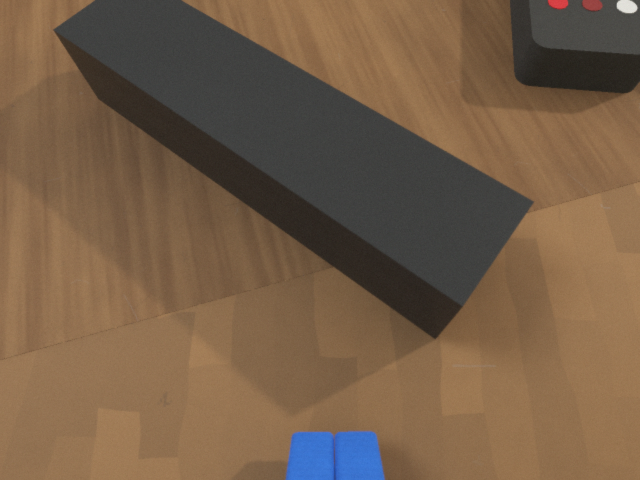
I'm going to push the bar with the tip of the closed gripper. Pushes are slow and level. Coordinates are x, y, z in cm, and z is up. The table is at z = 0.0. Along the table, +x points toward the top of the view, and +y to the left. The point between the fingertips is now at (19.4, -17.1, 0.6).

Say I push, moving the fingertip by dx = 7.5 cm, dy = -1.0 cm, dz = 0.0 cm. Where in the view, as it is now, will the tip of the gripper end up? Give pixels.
(363, 198)

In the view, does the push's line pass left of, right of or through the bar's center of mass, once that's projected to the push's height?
Right of it

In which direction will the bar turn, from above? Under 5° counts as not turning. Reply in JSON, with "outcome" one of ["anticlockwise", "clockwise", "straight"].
{"outcome": "anticlockwise"}

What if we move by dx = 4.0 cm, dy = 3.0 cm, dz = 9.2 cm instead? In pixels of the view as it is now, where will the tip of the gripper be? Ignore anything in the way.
(59, 54)

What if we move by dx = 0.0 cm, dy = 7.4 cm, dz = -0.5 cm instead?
(55, 456)

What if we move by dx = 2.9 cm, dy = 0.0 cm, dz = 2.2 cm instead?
(332, 320)

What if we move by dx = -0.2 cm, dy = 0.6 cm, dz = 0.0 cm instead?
(311, 463)

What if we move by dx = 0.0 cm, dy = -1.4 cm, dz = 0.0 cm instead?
(388, 456)

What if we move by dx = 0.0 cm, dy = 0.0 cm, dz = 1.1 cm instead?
(334, 456)
